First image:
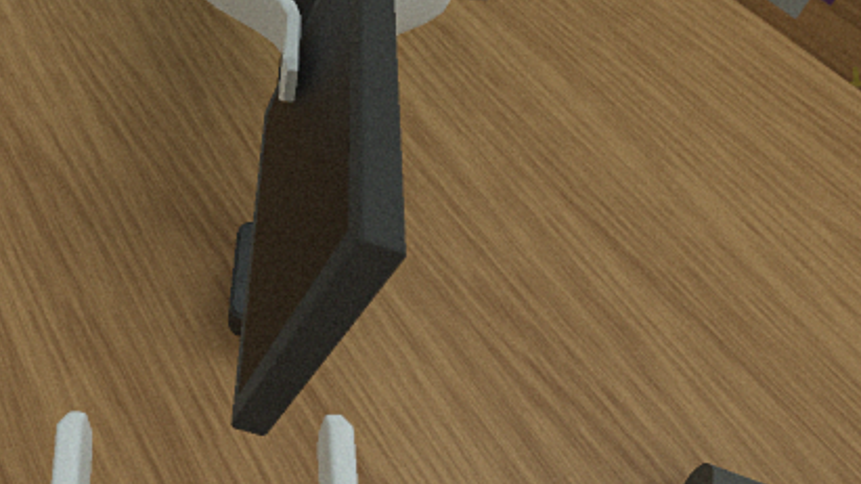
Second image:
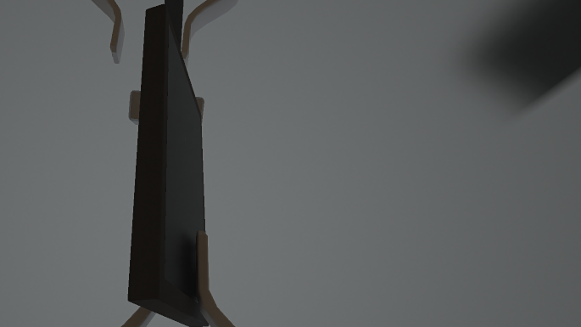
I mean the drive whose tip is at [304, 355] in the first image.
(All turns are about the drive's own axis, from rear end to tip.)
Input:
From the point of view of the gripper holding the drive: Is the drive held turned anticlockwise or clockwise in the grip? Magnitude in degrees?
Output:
16.8 degrees anticlockwise
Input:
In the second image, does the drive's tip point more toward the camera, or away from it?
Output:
away
